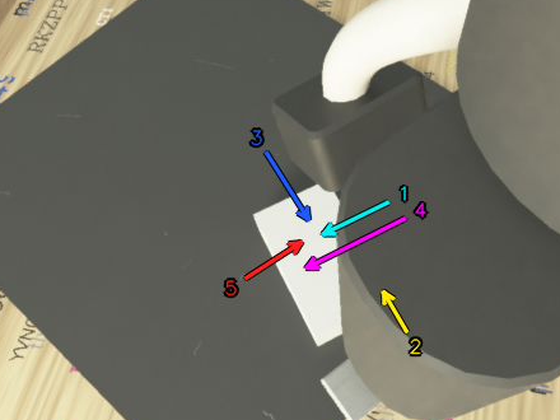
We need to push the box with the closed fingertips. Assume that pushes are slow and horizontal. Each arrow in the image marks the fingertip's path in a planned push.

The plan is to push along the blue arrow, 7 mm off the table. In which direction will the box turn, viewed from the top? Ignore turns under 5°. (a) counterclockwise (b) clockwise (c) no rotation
c
